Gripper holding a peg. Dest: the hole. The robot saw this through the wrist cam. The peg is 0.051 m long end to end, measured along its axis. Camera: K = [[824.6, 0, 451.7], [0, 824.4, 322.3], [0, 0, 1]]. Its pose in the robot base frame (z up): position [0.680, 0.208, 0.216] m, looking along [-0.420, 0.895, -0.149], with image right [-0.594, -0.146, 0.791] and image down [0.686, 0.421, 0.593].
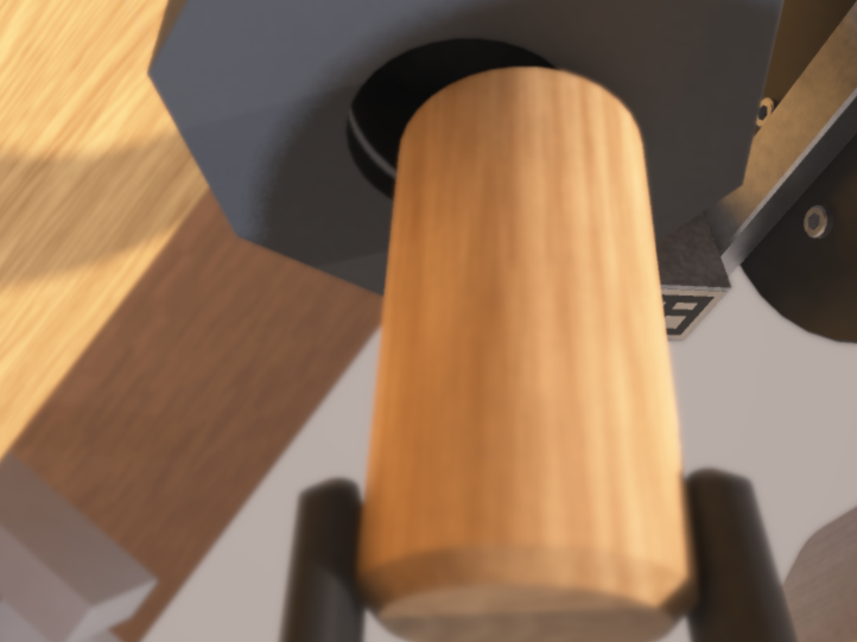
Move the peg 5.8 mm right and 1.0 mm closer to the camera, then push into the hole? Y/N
No. That move goes the wrong way. Tilt the peg's rear end 2.9° right, pivoting on its leading end. Shift the peg 5.8 mm left and 1.0 mm closer to the camera. Then guide it straight in.
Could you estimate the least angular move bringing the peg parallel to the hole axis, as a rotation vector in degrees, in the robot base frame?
[0, -3, -1]
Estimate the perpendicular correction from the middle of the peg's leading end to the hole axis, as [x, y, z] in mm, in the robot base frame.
[3.5, 0.3, -4.7]
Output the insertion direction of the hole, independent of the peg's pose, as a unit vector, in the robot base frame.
[-0.80, 0.15, -0.58]
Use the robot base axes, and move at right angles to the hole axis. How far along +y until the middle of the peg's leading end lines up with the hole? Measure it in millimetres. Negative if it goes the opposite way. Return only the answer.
0.3
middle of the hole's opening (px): (465,138)
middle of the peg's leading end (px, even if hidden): (519,152)
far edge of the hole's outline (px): (473,217)
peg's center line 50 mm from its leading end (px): (523,615)
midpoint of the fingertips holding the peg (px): (520,505)
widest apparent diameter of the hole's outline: 240 px
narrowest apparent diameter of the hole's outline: 178 px
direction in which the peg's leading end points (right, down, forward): [0.04, -0.83, 0.56]
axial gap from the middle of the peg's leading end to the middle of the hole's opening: 1.7 mm
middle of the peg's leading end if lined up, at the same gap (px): (466,149)
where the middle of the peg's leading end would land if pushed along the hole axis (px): (518,141)
